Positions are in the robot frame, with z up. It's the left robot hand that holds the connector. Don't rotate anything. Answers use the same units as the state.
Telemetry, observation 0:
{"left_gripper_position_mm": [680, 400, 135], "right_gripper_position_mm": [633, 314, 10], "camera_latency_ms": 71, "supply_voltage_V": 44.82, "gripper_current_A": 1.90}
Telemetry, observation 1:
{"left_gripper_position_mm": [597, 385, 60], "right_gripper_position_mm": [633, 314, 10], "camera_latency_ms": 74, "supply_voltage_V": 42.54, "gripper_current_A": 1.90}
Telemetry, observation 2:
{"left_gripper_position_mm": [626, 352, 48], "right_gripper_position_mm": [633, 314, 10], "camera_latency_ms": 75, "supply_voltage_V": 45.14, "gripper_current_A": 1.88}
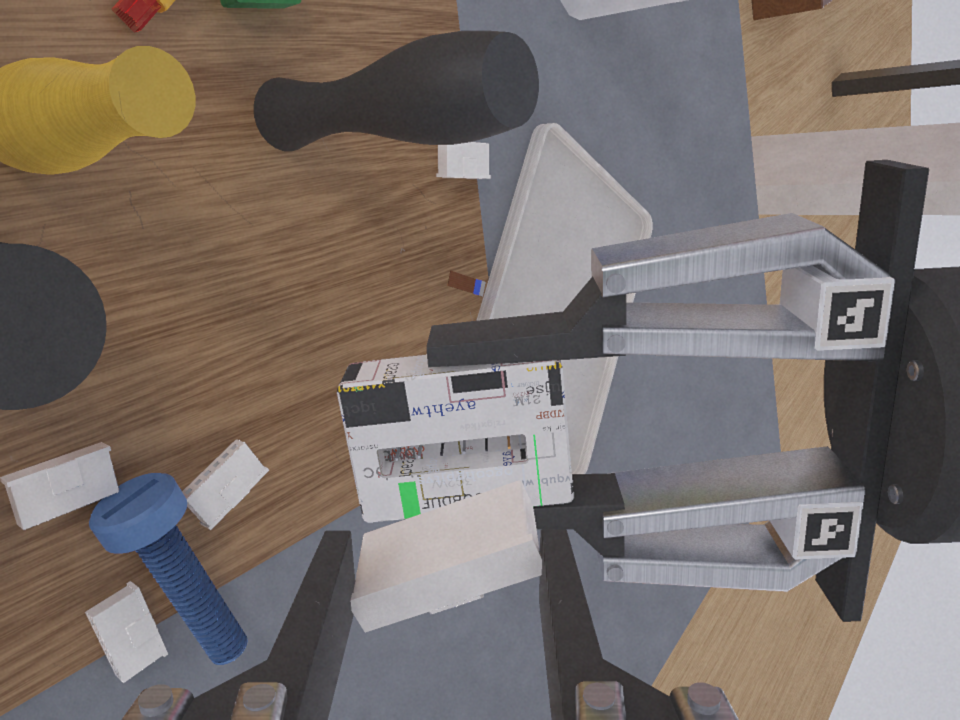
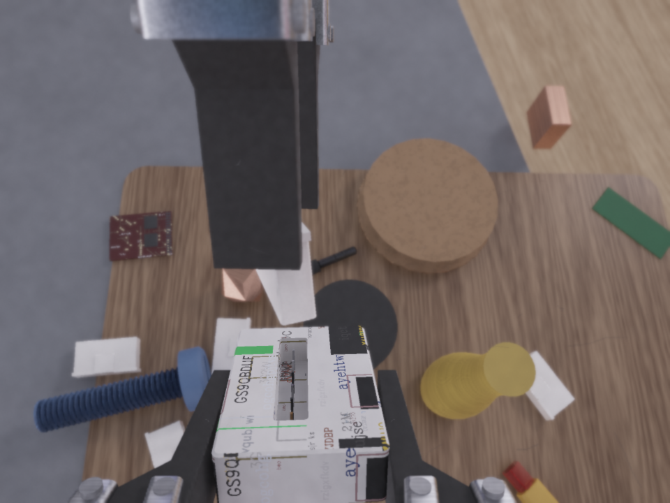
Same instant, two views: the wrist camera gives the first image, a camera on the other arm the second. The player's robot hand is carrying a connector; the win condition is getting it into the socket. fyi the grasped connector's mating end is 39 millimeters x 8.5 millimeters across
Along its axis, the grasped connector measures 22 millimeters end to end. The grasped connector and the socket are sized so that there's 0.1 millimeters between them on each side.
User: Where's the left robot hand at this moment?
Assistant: [626, 352, 48]
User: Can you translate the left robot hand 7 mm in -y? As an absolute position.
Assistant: [626, 345, 48]
